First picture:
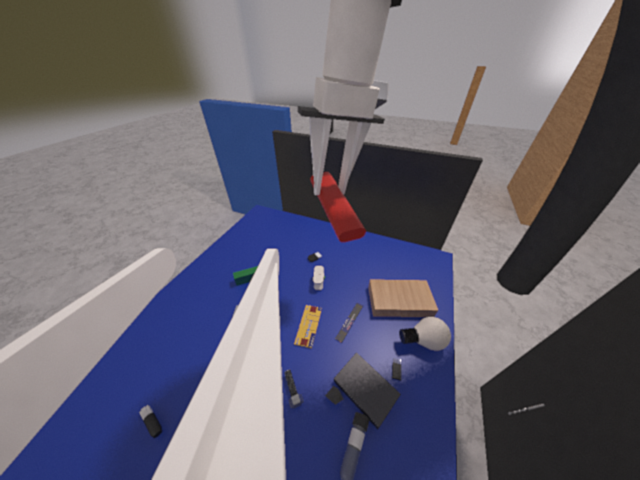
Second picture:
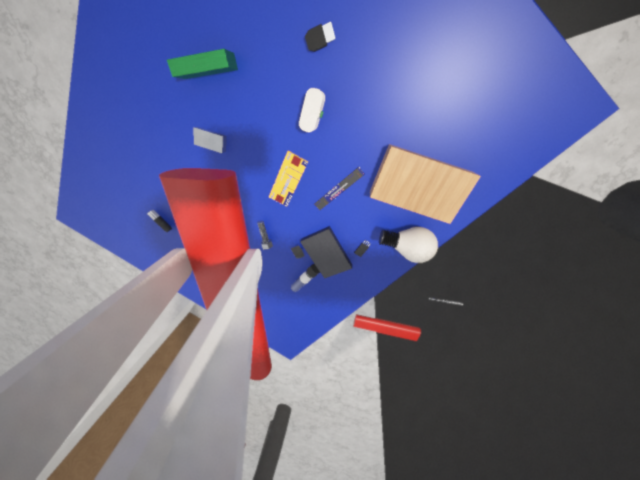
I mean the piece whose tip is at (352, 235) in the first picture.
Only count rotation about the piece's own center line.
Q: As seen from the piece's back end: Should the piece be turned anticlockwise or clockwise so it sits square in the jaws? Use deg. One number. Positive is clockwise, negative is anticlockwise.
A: -13
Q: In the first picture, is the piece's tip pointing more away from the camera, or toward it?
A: Toward
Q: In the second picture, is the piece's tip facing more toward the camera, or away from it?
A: Away
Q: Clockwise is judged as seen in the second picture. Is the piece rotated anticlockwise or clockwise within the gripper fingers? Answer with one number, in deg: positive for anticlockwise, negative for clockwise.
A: -13
